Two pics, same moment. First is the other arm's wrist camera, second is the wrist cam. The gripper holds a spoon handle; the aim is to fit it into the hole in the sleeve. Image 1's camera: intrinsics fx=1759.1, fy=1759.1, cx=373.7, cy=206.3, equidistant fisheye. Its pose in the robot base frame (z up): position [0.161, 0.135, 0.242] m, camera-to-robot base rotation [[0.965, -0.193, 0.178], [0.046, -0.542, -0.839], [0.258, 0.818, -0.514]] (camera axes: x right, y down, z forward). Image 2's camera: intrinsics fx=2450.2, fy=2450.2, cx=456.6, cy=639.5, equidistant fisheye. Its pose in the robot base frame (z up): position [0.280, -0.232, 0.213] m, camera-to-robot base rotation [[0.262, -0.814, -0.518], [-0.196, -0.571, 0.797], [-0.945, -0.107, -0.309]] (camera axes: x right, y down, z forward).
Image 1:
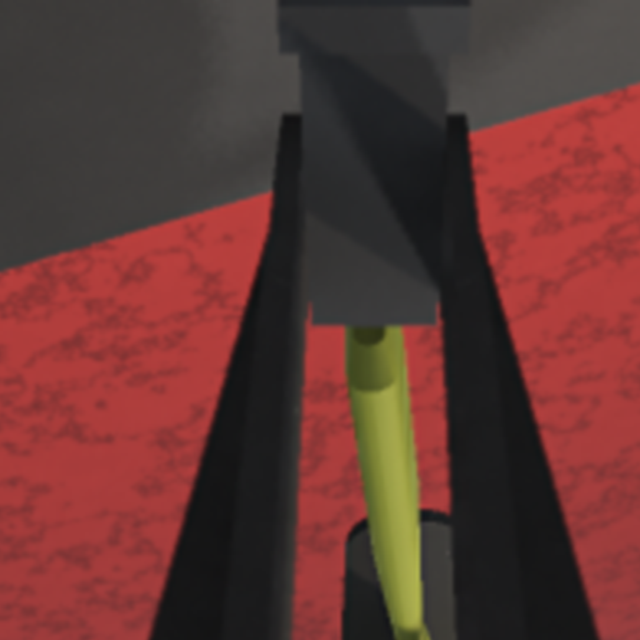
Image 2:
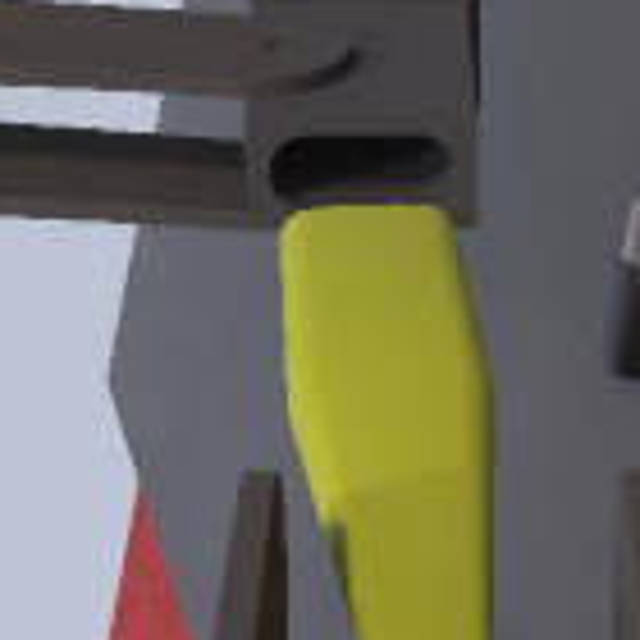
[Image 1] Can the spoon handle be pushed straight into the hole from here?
No. Swing the spoon handle's rear end 4° left and 3° to the near side, pivoting on its leading end. Then slide it straight in.

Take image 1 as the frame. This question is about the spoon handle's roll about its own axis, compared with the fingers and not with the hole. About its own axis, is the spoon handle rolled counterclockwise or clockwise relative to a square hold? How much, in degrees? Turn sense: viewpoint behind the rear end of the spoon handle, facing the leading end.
0°
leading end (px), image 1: (369, 308)
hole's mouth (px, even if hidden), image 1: (374, 239)
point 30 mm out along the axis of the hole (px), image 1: (374, 414)
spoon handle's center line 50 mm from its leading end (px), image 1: (398, 536)
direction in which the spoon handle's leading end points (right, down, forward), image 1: [-0.07, -0.64, -0.77]
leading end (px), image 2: (365, 222)
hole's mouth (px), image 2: (361, 172)
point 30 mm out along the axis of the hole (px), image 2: (358, 300)
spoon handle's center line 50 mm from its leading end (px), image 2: (396, 437)
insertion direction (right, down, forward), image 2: [-0.03, -0.54, 0.84]
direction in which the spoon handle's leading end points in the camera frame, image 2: [-0.08, -0.48, 0.87]
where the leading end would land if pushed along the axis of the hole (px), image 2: (366, 176)
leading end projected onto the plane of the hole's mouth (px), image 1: (368, 235)
